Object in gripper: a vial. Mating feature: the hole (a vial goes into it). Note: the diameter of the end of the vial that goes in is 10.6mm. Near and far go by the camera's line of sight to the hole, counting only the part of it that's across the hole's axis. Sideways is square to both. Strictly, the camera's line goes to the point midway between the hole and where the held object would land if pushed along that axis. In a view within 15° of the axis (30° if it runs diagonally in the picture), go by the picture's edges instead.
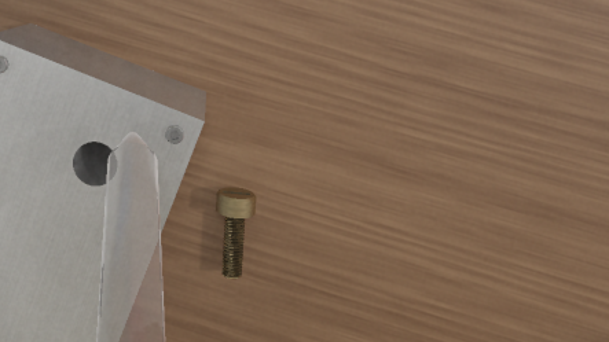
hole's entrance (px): [95, 164]
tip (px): [132, 136]
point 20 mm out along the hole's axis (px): [78, 190]
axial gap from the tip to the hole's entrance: 11.4 mm
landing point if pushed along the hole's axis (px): [138, 125]
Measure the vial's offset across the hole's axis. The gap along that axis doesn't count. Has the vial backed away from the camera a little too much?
No
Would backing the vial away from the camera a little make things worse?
No
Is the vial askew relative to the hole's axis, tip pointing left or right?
left
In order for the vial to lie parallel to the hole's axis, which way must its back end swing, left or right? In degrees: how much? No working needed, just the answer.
left, 15.7°
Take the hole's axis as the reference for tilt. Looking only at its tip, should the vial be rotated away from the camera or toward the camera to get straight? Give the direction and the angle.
Away from the camera, 16.0°
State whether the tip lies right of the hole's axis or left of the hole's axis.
right
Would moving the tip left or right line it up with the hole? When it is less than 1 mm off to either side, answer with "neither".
left
